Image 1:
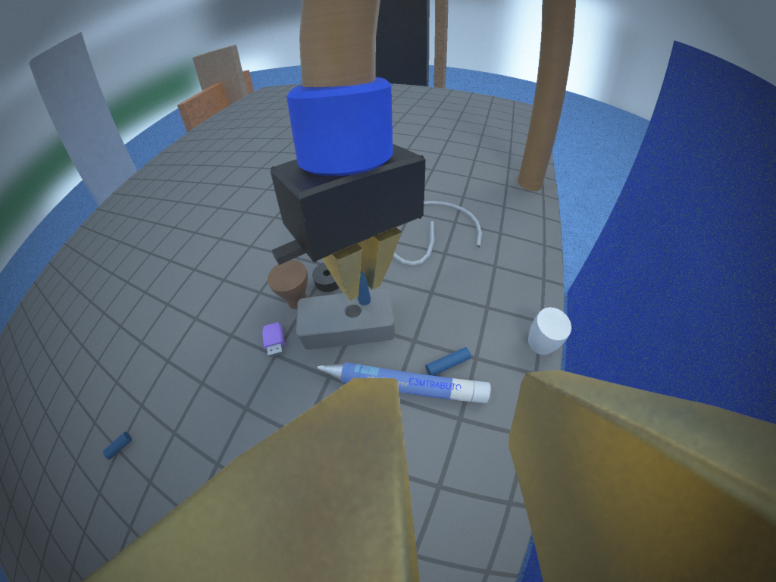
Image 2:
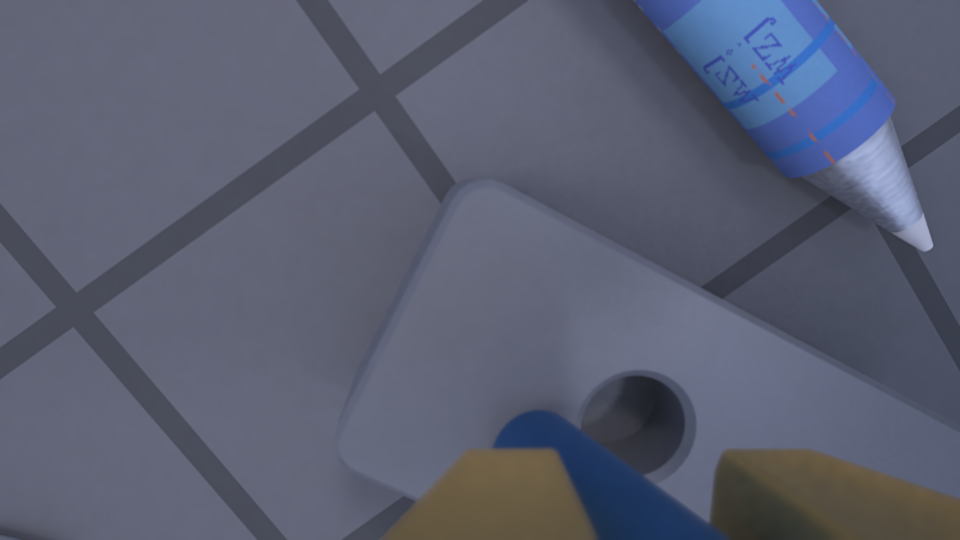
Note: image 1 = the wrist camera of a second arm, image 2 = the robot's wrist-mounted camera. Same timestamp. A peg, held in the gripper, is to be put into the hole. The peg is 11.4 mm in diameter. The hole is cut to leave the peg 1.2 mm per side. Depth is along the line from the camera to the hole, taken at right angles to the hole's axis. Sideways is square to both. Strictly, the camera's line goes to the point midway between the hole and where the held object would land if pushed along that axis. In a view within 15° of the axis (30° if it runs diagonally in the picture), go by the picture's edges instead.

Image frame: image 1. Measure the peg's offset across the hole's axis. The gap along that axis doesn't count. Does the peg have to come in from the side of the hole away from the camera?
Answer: Yes
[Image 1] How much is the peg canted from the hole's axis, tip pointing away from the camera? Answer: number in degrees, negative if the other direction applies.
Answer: +10
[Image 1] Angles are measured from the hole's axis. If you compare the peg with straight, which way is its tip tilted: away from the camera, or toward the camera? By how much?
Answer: Away from the camera, 10 degrees
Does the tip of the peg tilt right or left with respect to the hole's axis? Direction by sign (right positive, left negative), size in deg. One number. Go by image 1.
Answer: +3
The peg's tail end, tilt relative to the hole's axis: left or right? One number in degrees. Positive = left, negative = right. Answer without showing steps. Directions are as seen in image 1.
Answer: +3
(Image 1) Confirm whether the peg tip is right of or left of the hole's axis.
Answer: right
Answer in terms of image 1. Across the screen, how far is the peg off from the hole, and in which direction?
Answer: 11.6 mm to the right
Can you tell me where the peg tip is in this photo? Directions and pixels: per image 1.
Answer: (364,299)
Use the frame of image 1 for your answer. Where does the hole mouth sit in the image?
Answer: (353,310)
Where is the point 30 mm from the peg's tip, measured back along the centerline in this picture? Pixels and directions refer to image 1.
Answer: (360,283)
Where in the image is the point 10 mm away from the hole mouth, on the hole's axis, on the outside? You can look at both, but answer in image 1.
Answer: (351,303)
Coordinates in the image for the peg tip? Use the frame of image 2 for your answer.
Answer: (537,456)
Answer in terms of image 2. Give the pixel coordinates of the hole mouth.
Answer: (635,430)
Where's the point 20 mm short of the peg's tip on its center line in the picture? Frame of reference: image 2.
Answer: (600,523)
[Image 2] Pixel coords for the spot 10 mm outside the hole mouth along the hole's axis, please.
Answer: (665,465)
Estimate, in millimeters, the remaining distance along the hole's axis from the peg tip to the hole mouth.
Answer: 3.2 mm
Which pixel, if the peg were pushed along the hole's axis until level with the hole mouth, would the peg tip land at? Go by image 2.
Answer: (533,445)
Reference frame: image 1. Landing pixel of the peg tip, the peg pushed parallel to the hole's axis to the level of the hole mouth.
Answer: (364,301)
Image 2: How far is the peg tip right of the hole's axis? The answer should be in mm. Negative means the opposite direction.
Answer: -12.2
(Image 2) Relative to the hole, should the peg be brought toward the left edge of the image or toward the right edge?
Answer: It should be brought toward the right edge.
